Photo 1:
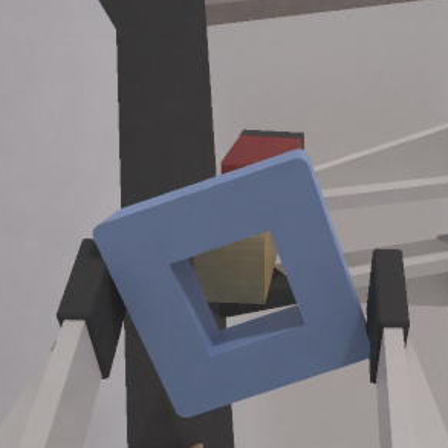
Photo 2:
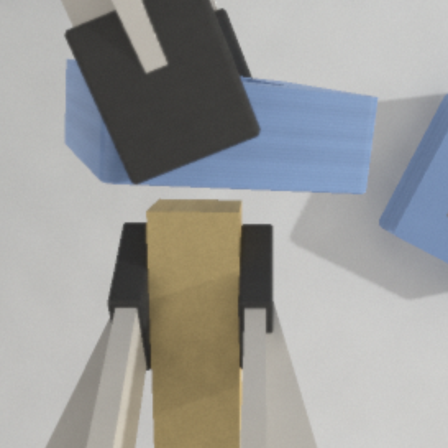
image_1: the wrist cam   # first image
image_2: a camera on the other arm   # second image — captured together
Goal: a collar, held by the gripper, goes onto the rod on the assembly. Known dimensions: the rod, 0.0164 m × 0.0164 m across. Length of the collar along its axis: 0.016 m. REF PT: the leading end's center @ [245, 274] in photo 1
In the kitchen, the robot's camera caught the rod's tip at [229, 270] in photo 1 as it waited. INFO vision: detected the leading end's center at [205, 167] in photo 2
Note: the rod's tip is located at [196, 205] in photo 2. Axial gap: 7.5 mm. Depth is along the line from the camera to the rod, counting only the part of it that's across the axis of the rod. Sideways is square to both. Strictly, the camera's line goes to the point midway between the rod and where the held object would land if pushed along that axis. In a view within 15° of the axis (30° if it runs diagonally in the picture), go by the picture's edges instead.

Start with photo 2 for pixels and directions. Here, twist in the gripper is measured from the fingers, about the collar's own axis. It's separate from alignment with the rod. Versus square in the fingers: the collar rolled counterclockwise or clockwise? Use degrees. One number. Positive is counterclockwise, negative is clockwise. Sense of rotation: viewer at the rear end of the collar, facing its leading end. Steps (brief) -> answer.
Across its leading end, its midline runs from [79, 160] to [316, 173]
Square in the fingers, that would run from [81, 154] to [326, 179]
So it's rolled about 21° counterclockwise
Answer: 21
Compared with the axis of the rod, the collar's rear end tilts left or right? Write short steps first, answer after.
Leading end at [205, 167]
10 mm back along its center line: [209, 110]
If it were straight, that would be at [205, 109]
The difference has a component of 4.7 px right
At about 5.74 px/mm, that's 4.7 / 5.74 = 0.8 mm
Its rear end leans asin(0.8 / 10) = 5° that way, so its leading end points left
Answer: Right
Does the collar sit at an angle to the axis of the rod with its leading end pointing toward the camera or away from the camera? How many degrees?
Away, 2°
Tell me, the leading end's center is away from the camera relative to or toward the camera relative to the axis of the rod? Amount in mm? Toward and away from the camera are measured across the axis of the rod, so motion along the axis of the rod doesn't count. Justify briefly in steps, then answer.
Photo 2: leading end at [205, 167], rod at [196, 205]
Photo 1: leading end at [245, 274], rod at [229, 270]
Let g be the gap along the axis, d the offset away from photo 2's camera, and s the offset to the right in photo 2
s ≈ 1.7 mm
In photo 2 it looks 6.7 mm out along the axis: 0.99 g + 0.14 d = 6.7
In photo 1 it looks 3.6 mm across the axis (right is positive): -0.89 d - 0.45 s = 3.6
Solving: g = 7.5 mm, d = -4.9 mm
Answer: Toward, 4.9 mm
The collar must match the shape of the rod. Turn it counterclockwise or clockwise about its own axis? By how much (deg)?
Clockwise, 21°
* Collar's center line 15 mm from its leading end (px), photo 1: [239, 294]
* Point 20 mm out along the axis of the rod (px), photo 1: [215, 304]
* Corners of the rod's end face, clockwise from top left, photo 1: [192, 234], [264, 238], [264, 304], [195, 301]
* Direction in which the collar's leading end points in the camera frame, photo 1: [-0.08, -0.35, 0.93]
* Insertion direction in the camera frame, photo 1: [-0.04, -0.43, 0.90]
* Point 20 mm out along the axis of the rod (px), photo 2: [195, 94]
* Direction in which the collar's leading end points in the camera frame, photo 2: [-0.11, 0.95, 0.28]
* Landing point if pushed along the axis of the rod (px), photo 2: [206, 209]
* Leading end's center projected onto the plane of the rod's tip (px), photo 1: [249, 262]
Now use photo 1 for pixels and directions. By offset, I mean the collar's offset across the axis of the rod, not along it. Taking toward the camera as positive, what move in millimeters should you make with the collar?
-3.6 mm
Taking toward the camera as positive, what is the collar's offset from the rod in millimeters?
3.6 mm
